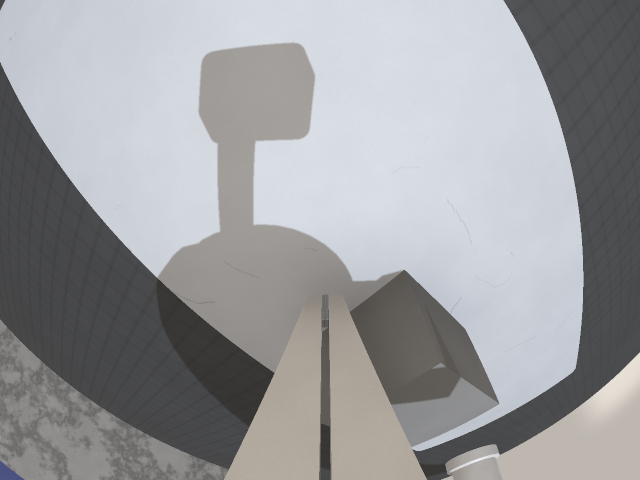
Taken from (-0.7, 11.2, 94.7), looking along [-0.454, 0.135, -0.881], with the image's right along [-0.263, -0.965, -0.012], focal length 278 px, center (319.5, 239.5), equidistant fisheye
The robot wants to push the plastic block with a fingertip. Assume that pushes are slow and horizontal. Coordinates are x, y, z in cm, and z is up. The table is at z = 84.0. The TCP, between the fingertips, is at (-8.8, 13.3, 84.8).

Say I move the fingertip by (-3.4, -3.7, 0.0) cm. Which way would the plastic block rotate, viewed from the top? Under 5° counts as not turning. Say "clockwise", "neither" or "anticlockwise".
clockwise
